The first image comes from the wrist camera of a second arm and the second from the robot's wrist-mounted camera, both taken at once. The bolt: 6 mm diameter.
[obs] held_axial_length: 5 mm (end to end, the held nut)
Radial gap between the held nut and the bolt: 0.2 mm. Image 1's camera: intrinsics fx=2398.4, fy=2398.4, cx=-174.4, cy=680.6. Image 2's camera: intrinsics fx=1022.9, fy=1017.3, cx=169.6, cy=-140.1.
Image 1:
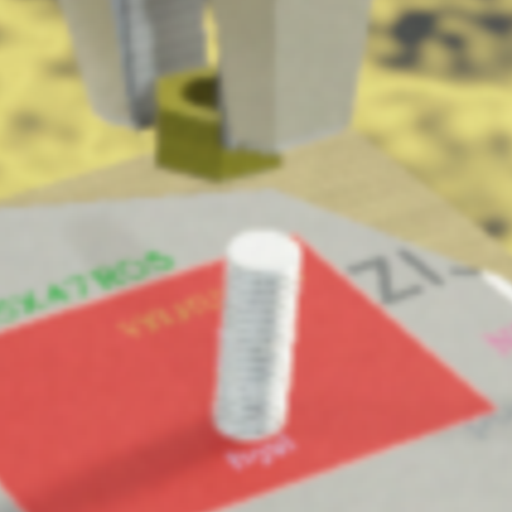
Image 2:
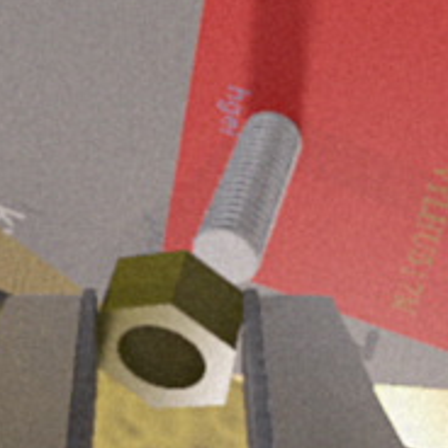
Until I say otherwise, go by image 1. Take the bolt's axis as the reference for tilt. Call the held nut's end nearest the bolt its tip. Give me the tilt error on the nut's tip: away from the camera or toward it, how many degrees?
Toward the camera, 7°
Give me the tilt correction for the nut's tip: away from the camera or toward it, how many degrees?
Away from the camera, 7°
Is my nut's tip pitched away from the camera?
No.
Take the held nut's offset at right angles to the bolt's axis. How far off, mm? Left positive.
4.3 mm
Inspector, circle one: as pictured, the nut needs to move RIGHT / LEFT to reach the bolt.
Right
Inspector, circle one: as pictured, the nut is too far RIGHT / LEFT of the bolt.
Left
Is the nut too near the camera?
Yes
